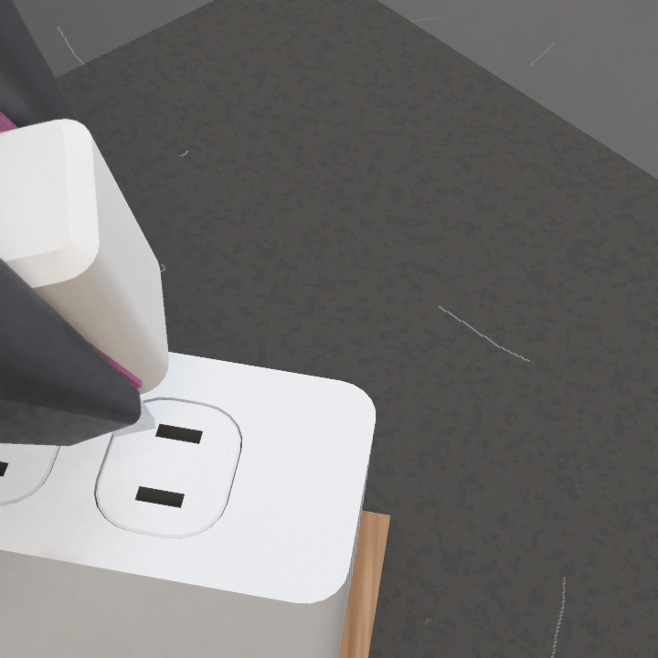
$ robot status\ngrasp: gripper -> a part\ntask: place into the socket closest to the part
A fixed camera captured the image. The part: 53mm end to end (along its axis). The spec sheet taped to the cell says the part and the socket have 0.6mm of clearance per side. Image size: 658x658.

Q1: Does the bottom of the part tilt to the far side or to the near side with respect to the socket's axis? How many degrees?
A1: far side, 10°
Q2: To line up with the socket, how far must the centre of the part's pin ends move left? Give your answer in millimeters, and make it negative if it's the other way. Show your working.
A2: Bottom at [132, 391], socket at [169, 464]
Gap along the axis ≈ 18.2 mm
Pushed straight in, it lands at [139, 460]
Its miss has a component of 29.8 px left
Scale that way ≈ 6.19 px/mm
Offset = 29.8 / 6.19 = 4.8 mm
Final answer: -4.8
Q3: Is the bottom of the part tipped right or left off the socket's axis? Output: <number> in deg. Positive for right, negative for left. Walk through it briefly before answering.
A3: Bottom at [132, 391]
50 mm back along its center line: [8, 209]
If it were straight, that would be at [107, 140]
The difference has a component of 103.0 px left
At about 8.53 px/mm, that's 103.0 / 8.53 = 12.1 mm
Its top leans asin(12.1 / 50) = 14° that way, so its bottom points right
Final answer: +14
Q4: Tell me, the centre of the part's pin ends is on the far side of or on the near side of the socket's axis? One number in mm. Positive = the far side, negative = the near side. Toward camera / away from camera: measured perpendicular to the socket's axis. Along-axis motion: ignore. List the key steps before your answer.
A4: Bottom at [132, 391], socket at [169, 464]
Gap along the axis ≈ 18.2 mm
Pushed straight in, it lands at [139, 460]
Its miss has a component of 7.6 px to the far side
Scale that way ≈ 5.06 px/mm
Offset = 7.6 / 5.06 = 1.5 mm
Final answer: +1.5
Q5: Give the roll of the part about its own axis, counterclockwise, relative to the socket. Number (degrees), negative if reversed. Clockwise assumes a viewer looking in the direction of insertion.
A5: +18
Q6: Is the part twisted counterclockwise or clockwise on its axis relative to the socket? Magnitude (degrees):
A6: counterclockwise, 18°
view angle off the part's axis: 31°
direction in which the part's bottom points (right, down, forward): [0.15, 0.47, 0.87]
